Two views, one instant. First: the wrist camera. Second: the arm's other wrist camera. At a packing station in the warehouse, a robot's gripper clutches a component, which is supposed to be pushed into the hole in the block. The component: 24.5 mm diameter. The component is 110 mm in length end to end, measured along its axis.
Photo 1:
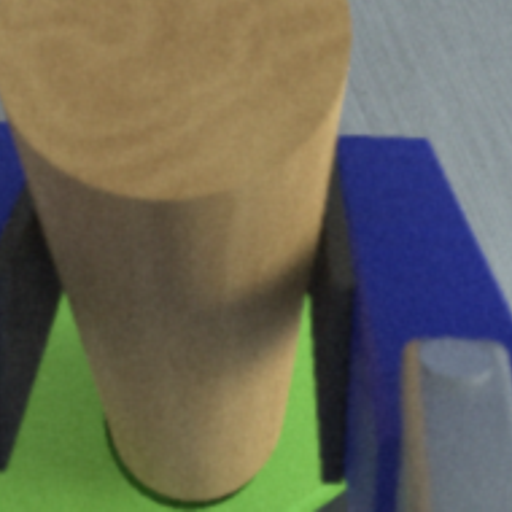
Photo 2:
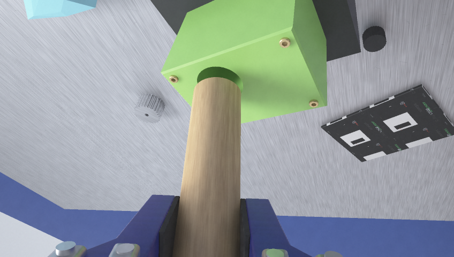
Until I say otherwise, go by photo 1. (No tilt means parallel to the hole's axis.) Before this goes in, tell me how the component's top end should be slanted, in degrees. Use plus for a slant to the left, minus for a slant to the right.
-8.4°
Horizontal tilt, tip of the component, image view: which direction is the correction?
Left
